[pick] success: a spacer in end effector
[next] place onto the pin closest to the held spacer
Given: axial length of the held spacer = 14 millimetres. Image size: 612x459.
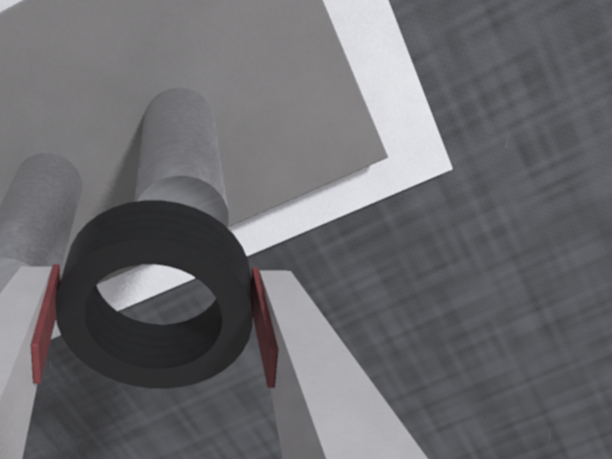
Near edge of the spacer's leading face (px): (157, 199)
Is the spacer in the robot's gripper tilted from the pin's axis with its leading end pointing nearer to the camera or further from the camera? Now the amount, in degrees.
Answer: 8° nearer
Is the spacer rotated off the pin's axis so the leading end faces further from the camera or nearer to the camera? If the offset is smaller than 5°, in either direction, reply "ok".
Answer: Nearer
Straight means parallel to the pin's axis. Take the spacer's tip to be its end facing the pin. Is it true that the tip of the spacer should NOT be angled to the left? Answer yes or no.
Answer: no
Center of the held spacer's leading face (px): (157, 276)
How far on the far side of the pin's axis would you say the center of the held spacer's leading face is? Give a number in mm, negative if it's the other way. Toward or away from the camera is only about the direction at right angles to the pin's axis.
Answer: 10.1
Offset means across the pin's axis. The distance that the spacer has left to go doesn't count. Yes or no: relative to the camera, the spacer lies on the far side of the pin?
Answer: Yes
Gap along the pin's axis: 7.8 mm
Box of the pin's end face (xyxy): [133, 175, 228, 260]
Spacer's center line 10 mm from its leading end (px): (154, 306)
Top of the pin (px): (180, 219)
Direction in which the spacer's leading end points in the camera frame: [0.08, -0.54, 0.84]
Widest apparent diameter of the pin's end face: 96 px
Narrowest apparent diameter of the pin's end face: 85 px
